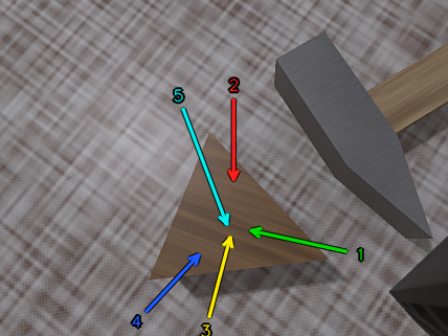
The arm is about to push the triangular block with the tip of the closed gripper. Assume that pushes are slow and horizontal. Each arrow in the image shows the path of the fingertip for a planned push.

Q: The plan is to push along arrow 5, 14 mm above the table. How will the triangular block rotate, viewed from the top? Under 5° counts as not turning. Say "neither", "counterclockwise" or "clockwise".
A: clockwise
